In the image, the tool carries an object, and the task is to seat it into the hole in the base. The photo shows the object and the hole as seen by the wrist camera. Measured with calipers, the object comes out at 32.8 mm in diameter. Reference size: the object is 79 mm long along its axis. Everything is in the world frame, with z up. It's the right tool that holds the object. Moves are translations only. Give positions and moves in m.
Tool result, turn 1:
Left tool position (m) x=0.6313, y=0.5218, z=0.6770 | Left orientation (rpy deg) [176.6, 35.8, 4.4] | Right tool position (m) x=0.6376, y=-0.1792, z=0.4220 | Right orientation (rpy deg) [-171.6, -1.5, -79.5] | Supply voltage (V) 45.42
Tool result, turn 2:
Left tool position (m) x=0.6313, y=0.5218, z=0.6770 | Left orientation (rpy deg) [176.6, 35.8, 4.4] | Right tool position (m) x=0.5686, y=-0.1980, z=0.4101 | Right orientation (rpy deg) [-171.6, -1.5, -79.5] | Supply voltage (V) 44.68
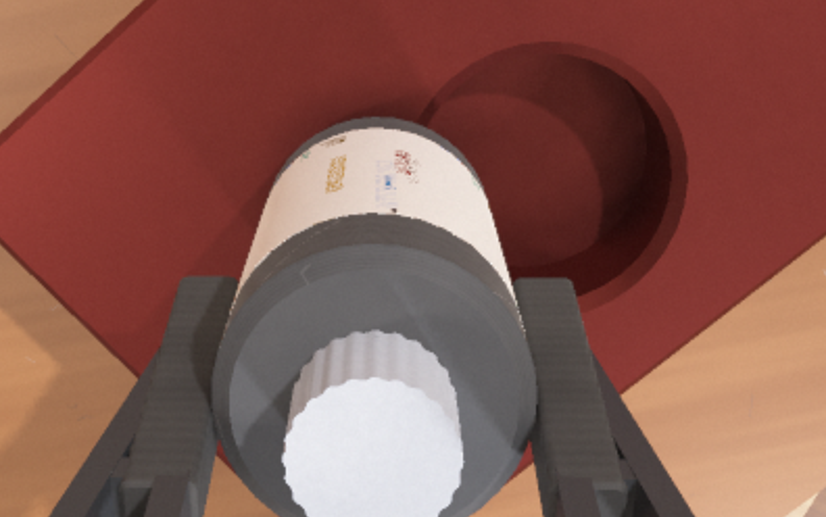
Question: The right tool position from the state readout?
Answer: x=0.5686, y=-0.1980, z=0.4101
